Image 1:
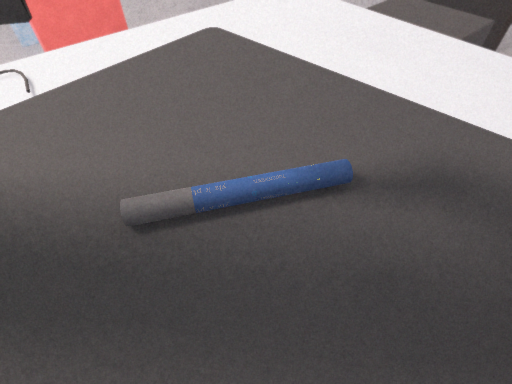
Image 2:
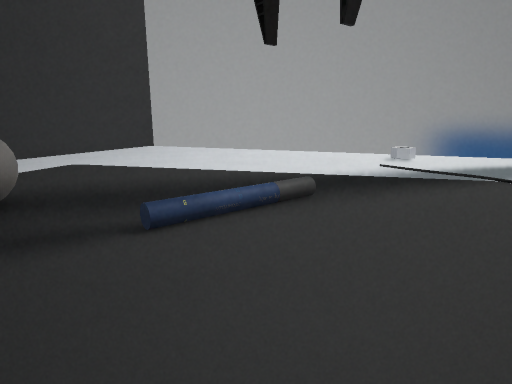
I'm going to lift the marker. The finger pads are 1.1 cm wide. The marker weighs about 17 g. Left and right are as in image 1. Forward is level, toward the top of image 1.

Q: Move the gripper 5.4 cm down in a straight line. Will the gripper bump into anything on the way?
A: No
